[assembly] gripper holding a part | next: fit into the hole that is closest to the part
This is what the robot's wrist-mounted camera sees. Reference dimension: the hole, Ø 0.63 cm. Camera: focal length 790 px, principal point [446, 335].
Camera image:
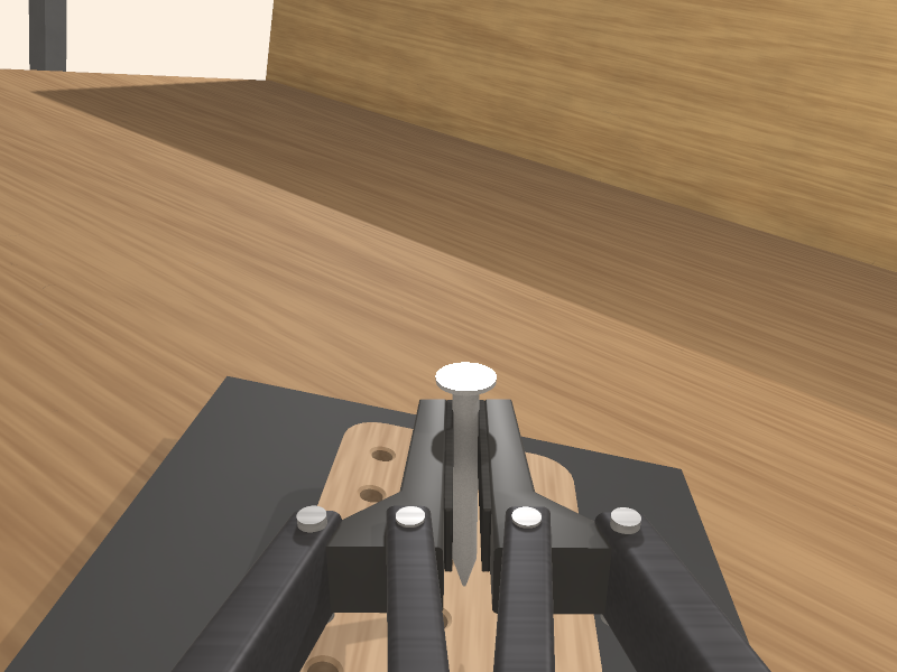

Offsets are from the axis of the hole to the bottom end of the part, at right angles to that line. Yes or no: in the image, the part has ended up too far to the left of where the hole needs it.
No

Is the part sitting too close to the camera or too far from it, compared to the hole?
Too far

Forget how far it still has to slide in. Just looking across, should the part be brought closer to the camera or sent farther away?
closer

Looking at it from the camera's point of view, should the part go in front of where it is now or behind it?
front

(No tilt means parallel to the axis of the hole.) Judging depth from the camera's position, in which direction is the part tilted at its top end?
Toward the camera's position

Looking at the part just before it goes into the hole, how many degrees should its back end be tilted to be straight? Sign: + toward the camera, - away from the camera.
-4°

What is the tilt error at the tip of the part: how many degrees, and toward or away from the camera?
4° away from the camera

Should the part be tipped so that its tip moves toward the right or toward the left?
Its tip should move toward the left.

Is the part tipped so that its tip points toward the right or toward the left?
Its tip points toward the right.

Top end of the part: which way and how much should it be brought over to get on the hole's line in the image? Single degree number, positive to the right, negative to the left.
11°
